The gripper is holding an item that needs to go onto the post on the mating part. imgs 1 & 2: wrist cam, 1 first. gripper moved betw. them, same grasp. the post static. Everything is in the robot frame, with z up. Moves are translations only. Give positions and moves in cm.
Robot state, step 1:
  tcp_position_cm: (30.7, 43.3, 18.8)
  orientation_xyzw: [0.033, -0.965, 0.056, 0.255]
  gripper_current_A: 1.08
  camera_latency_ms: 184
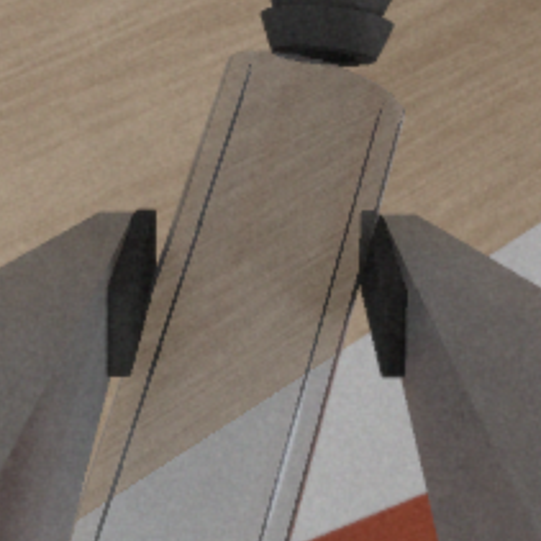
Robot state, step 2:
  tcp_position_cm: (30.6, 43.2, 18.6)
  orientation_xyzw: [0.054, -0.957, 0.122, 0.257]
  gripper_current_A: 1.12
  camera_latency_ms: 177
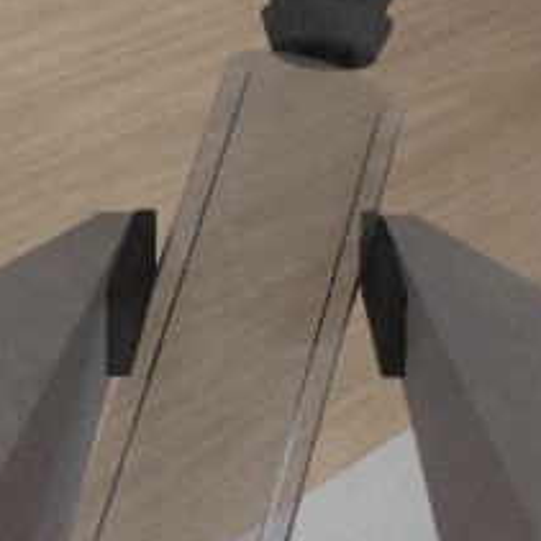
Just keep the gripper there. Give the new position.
(30.6, 43.2, 18.6)
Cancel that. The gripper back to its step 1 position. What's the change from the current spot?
(0.1, 0.1, 0.2)
